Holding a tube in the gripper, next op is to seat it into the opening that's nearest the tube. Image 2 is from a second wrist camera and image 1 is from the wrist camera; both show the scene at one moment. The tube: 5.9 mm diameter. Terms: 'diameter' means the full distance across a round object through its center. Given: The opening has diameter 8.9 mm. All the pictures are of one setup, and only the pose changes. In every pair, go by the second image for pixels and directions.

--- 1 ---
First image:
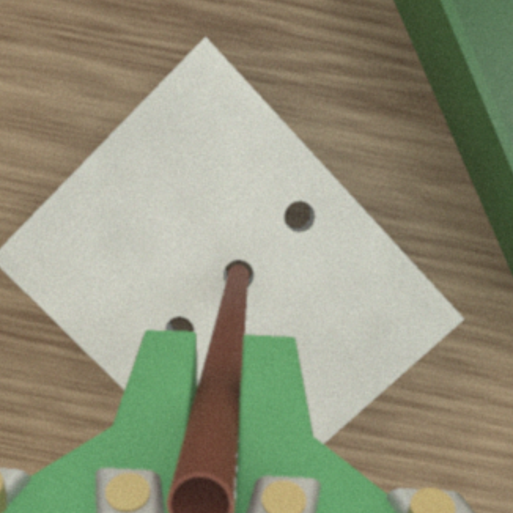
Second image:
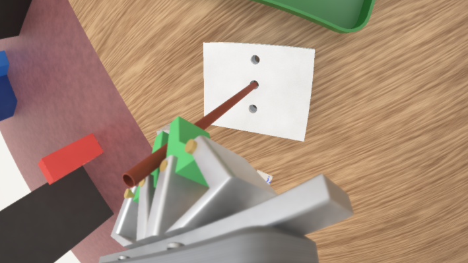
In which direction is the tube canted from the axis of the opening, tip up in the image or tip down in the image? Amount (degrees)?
0 degrees
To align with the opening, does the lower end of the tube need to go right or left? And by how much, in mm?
0.0 mm
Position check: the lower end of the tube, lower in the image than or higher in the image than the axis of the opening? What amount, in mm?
0.0 mm
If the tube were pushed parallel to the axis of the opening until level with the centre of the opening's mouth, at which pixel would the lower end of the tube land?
(254, 84)
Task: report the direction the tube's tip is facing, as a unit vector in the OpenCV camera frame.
[0.50, -0.35, 0.79]

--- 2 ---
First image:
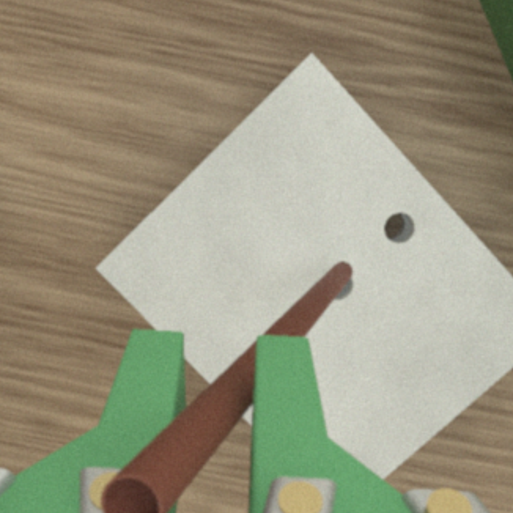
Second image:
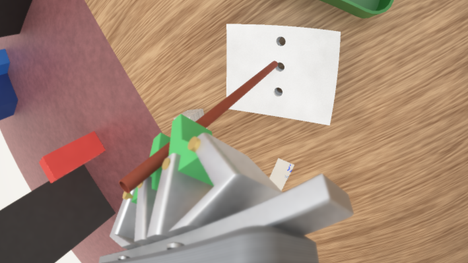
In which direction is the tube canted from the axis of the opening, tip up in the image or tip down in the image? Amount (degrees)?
up, 9 degrees
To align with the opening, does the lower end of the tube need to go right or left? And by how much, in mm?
right, 3.6 mm
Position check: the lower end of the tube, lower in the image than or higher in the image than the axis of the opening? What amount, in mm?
higher, 3.4 mm
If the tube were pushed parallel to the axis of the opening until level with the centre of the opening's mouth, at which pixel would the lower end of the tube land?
(276, 62)
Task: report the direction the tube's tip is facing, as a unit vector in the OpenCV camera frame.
[0.60, -0.47, 0.65]

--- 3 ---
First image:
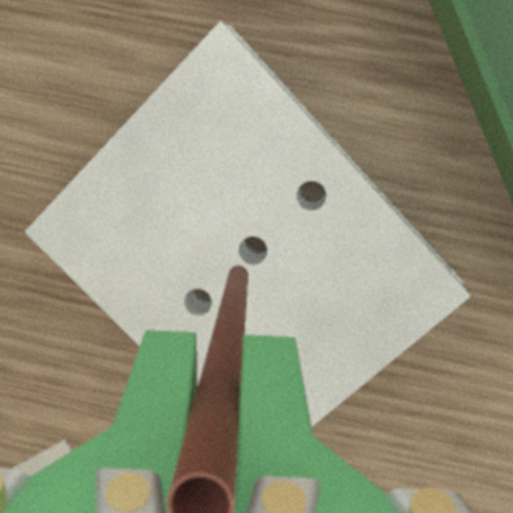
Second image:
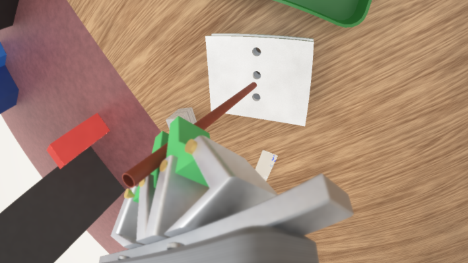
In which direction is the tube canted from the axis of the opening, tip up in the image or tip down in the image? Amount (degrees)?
down, 9 degrees
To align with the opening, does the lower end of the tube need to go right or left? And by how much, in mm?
left, 1.7 mm
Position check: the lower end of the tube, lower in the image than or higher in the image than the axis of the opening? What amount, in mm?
lower, 4.4 mm
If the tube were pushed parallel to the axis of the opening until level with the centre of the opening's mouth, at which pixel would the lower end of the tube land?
(257, 79)
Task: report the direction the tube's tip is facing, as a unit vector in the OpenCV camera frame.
[0.50, -0.35, 0.79]

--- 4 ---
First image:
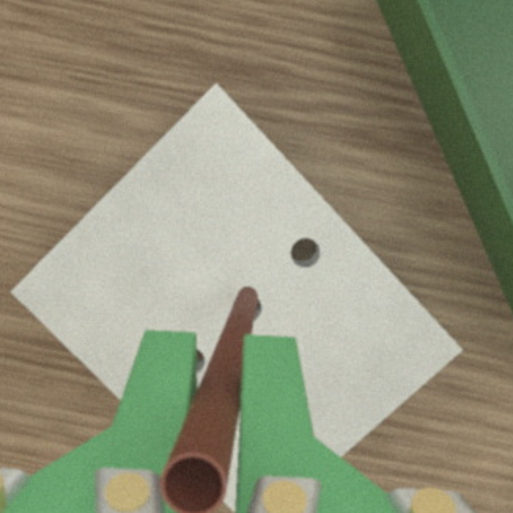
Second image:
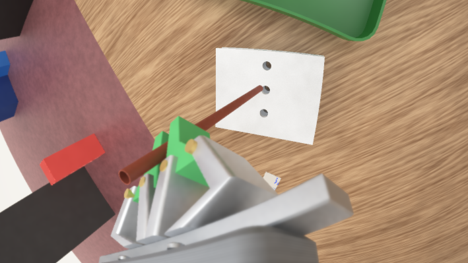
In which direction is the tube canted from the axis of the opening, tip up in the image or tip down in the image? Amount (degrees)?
down, 1 degree
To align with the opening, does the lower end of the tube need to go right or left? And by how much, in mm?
right, 3.6 mm
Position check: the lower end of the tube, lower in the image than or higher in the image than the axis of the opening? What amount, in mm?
higher, 3.5 mm
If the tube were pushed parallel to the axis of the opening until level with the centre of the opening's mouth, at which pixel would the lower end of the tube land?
(262, 86)
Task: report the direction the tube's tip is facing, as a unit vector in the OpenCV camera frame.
[0.54, -0.33, 0.78]

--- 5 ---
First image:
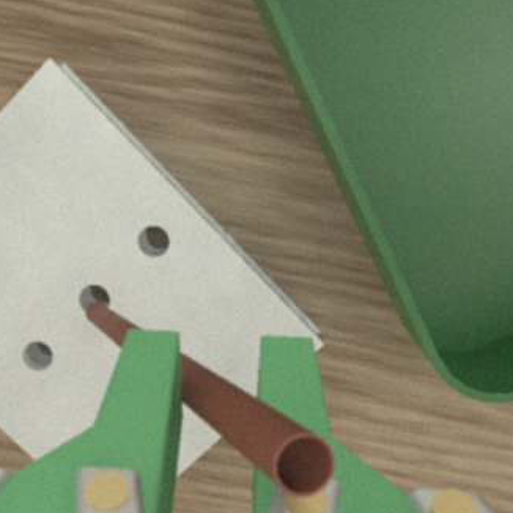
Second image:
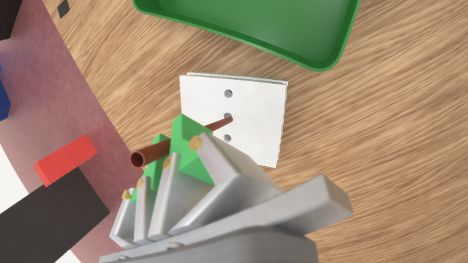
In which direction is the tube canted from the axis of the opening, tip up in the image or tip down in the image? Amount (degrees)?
down, 18 degrees
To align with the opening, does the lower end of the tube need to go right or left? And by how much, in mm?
left, 3.0 mm
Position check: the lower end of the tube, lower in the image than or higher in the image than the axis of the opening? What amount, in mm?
lower, 1.9 mm
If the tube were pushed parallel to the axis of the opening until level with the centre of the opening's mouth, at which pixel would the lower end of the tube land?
(230, 119)
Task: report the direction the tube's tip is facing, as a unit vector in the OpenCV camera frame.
[0.36, -0.12, 0.93]
